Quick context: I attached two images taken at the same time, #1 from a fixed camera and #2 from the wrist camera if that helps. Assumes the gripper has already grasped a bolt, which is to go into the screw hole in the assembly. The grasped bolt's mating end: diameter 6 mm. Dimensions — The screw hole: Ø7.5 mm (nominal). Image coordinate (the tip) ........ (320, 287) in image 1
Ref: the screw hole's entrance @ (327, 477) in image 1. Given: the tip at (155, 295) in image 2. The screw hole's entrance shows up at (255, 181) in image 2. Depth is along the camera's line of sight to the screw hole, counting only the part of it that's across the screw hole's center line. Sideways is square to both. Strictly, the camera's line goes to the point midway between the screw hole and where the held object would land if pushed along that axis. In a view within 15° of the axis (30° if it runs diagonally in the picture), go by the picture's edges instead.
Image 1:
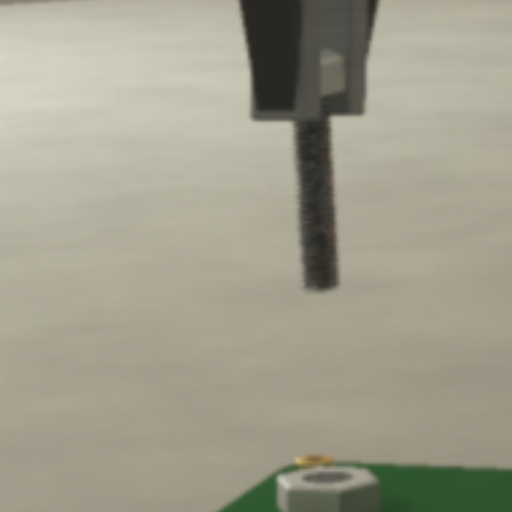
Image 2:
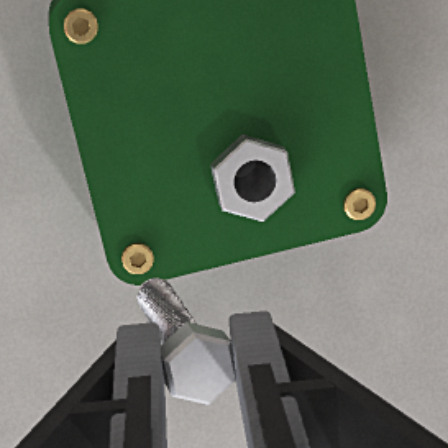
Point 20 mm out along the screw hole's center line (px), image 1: (326, 338)
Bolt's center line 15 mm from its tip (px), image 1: (314, 186)
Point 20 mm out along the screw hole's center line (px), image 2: (276, 209)
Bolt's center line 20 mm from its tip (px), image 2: (181, 336)
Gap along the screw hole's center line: 23.2 mm
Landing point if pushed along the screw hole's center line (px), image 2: (143, 254)
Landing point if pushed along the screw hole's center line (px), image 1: (322, 442)

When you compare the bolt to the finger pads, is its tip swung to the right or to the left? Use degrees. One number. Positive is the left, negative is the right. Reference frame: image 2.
10

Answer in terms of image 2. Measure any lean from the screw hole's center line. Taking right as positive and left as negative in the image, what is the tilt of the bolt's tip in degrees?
-5°

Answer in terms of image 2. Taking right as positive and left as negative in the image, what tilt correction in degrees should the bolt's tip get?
5°

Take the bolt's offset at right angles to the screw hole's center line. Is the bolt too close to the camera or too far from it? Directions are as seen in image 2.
Too far

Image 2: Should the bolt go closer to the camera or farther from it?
Closer
